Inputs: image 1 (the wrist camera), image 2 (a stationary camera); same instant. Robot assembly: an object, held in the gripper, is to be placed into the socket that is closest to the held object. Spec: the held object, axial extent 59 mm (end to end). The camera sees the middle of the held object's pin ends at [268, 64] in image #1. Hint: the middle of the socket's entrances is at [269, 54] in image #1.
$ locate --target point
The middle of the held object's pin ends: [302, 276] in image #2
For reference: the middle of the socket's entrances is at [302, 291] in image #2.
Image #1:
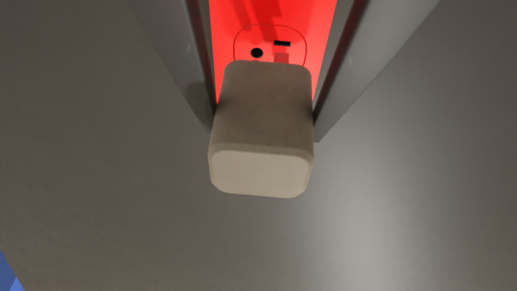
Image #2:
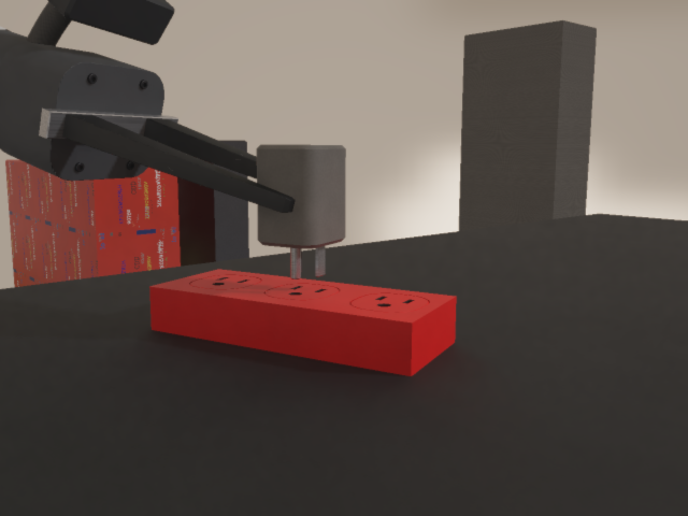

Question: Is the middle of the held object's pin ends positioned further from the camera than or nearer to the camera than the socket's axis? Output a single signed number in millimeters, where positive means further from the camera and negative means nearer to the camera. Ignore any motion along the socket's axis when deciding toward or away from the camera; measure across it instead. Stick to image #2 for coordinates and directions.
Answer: -0.1

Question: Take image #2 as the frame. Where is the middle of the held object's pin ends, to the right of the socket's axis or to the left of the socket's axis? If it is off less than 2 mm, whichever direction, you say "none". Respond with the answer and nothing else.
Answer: none
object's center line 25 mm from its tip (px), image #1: [265, 104]
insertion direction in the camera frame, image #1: [0.07, -0.80, 0.60]
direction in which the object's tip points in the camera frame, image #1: [0.07, -0.80, 0.60]
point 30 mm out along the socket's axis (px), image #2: [302, 225]
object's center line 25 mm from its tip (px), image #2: [302, 221]
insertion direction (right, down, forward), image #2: [0.00, 0.99, 0.15]
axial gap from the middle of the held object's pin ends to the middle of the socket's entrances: 6.8 mm
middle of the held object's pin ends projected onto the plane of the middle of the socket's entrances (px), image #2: [302, 291]
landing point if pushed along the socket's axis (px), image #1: [269, 54]
